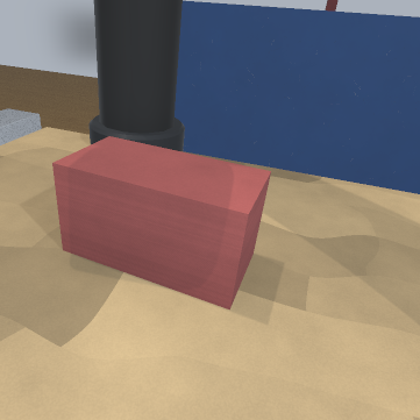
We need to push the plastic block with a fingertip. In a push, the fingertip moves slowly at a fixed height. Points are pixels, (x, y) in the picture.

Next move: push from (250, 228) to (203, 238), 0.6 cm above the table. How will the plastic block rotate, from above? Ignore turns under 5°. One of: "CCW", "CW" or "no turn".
CW
